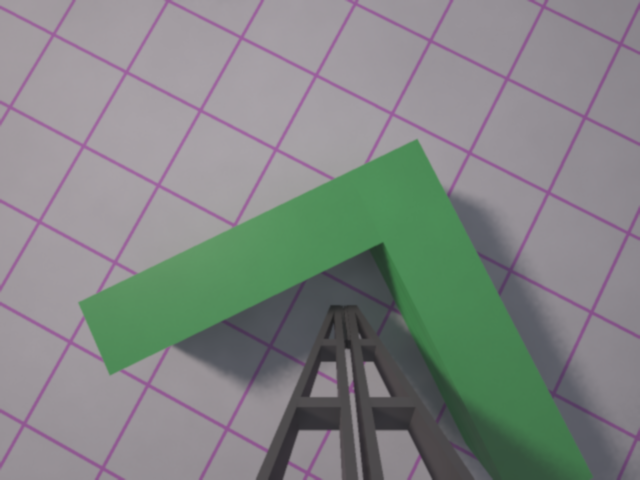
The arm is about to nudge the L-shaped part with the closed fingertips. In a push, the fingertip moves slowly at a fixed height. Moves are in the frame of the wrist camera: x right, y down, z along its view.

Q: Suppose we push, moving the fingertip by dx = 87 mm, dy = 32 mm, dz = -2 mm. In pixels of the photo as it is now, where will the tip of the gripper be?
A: [543, 384]

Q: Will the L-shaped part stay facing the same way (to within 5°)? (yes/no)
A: no

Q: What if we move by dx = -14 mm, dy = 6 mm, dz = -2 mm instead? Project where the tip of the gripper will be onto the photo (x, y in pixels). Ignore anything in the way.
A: [312, 325]

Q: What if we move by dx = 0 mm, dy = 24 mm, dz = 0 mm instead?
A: [343, 363]

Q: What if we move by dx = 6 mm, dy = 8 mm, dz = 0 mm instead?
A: [357, 328]

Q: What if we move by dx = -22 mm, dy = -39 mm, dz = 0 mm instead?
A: [294, 222]

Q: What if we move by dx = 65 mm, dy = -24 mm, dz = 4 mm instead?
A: [482, 255]
